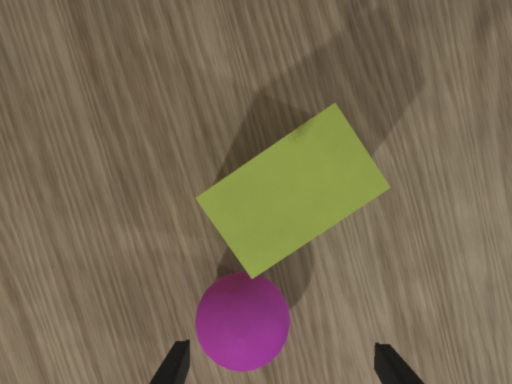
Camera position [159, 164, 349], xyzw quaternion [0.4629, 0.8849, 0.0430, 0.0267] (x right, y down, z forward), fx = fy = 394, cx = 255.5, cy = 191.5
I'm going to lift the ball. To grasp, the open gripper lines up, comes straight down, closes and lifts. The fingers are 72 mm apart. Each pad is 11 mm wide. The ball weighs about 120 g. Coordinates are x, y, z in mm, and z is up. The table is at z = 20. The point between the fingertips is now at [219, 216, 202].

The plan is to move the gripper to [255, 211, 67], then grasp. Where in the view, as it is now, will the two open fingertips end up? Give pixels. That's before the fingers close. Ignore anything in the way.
[189, 294] and [286, 295]

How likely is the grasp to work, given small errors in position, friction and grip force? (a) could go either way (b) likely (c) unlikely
c

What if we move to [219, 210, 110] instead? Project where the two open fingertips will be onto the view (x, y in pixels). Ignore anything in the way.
[208, 272] and [323, 274]

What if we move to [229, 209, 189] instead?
[169, 347] and [339, 349]
